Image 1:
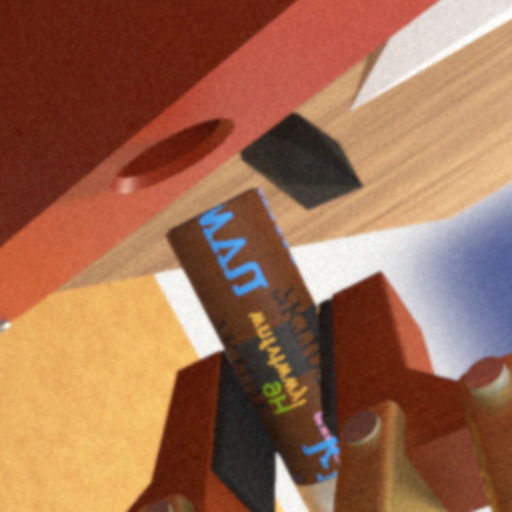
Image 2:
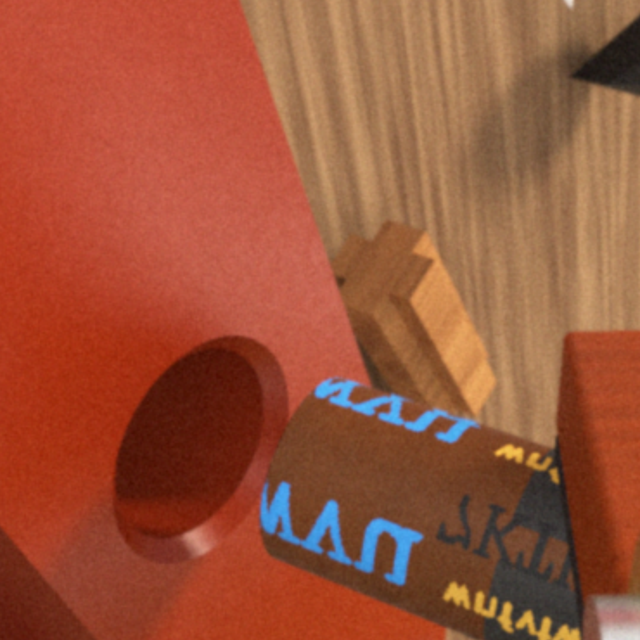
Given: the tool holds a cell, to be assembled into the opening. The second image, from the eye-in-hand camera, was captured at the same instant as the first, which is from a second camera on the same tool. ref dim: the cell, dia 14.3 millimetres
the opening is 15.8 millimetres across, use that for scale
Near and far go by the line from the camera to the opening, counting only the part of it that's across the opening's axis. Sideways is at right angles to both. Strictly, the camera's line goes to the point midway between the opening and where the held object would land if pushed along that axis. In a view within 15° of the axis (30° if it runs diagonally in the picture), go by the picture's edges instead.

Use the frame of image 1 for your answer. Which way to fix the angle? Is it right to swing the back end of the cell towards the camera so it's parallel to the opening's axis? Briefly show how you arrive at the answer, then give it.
If it were straight, the cell would be seen about 79° from end-on
It's seen about 90° from end-on
Its back end leans 90 - 79 = 11° away from the camera, so its tip points towards the camera
Answer: Yes
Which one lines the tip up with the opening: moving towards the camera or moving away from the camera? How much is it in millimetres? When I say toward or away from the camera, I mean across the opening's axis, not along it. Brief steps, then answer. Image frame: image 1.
Image 1: tip at (210, 209), opening at (173, 156)
Image 2: tip at (307, 466), opening at (208, 450)
Let g be the gap along the axis, d the offset away from image 1's camera, and s the offset to the right in image 1
s ≈ 1.0 mm
In image 1 it looks 8.3 mm out along the axis: 0.97 g + 0.26 d = 8.3
In image 2 it looks -2.1 mm across the axis (down is positive): -0.57 d - 0.82 s = -2.1
Solving: g = 8.0 mm, d = 2.2 mm
Answer: Towards, 2.2 mm
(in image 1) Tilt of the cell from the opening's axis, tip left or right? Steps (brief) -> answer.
Tip at (210, 209)
30 mm back along its center line: (308, 402)
If it were straight, that would be at (316, 403)
The difference has a component of 7.1 px left
At about 7.24 px/mm, that's 7.1 / 7.24 = 1.0 mm
Its back end leans asin(1.0 / 30) = 2° that way, so its tip points right
Answer: Right
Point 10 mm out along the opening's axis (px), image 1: (209, 222)
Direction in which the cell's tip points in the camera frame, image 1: [-0.44, -0.88, -0.19]
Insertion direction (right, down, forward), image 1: [-0.48, -0.88, 0.00]
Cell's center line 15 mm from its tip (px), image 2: (492, 534)
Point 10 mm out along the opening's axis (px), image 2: (306, 498)
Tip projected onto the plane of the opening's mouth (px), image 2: (230, 431)
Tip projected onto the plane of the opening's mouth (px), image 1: (181, 157)
